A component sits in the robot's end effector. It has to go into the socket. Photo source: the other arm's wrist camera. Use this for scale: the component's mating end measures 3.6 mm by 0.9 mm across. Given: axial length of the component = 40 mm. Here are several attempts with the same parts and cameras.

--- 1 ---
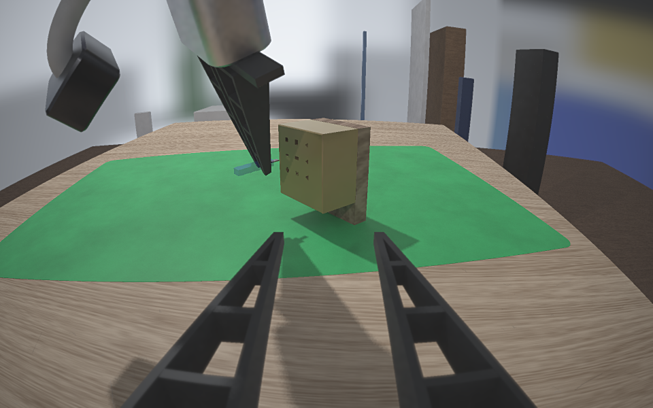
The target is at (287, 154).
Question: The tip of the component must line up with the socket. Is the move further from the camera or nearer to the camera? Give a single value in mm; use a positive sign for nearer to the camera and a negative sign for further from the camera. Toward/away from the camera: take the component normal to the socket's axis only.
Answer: 0.4

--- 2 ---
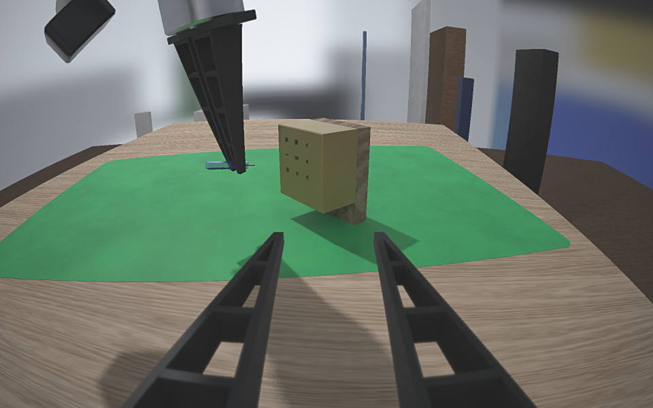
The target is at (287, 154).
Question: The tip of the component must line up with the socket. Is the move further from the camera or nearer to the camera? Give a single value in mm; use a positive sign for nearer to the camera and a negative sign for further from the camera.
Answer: 2.9

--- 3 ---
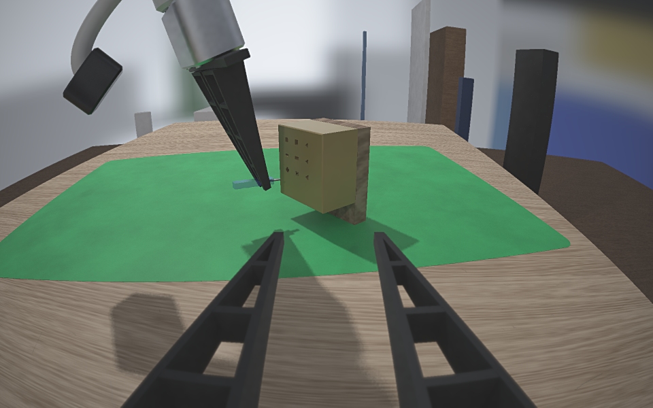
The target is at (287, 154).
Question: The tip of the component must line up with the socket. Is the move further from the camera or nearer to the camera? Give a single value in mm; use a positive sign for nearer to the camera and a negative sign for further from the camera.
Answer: 8.2

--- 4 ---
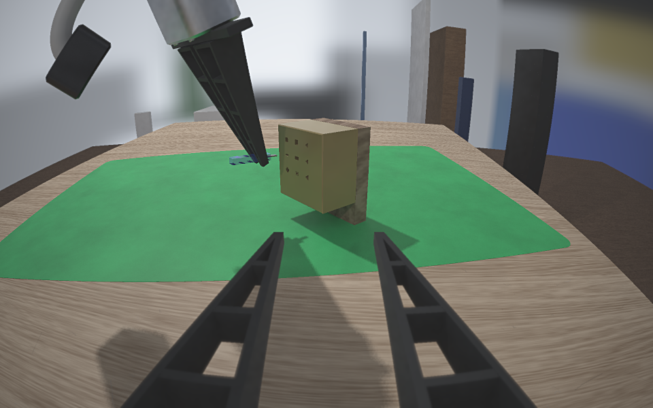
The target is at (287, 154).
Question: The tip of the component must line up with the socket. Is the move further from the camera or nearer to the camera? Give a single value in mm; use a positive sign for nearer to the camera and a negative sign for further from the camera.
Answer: 0.8

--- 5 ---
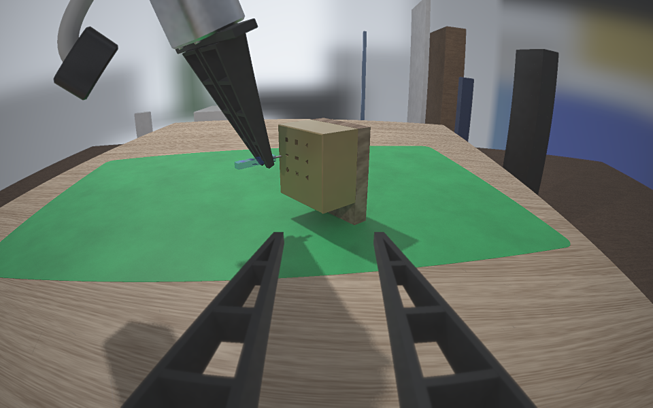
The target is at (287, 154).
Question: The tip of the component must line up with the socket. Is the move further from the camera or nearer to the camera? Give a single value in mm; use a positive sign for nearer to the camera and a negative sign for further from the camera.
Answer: 0.0

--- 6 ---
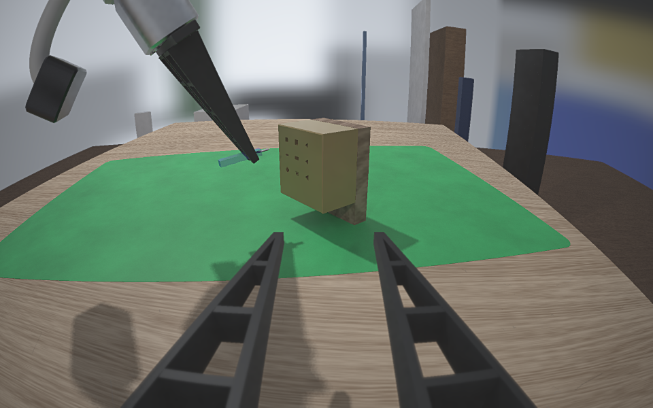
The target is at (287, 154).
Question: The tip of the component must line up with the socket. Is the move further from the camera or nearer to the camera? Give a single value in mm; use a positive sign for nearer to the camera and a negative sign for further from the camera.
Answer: -2.5

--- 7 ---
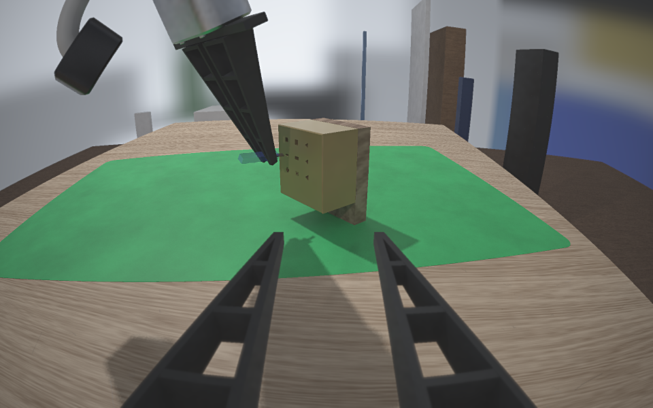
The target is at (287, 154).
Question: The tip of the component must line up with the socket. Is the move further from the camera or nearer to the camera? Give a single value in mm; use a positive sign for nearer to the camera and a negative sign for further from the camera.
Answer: -2.3

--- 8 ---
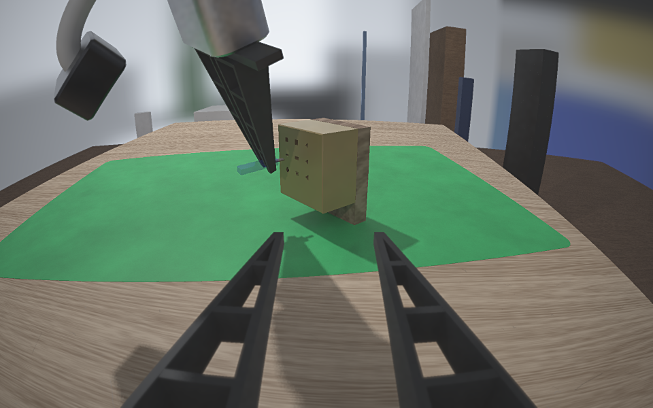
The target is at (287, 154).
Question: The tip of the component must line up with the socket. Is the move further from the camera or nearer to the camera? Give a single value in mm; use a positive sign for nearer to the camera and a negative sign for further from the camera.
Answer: -1.6
